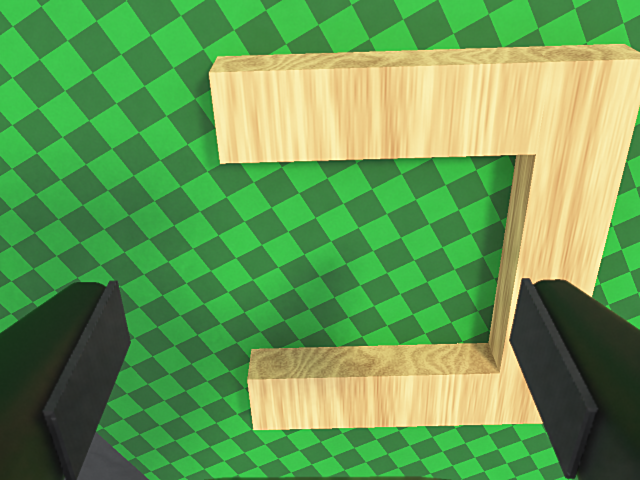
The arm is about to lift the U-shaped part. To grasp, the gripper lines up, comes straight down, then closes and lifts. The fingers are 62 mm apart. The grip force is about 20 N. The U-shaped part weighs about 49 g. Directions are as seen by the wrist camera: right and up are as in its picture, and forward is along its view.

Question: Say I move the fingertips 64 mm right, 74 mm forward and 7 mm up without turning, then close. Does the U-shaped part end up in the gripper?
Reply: Yes.

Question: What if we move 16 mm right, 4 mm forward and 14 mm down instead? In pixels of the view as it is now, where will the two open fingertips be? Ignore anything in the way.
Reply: (231, 396) and (607, 394)

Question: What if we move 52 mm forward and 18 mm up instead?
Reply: (193, 214) and (446, 212)

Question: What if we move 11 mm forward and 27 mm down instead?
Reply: (145, 457) and (493, 455)

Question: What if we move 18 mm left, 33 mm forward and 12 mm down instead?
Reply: (91, 348) and (381, 347)

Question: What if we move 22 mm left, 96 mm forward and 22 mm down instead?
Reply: (153, 346) and (348, 345)

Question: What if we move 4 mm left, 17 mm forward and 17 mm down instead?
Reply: (131, 392) and (462, 390)
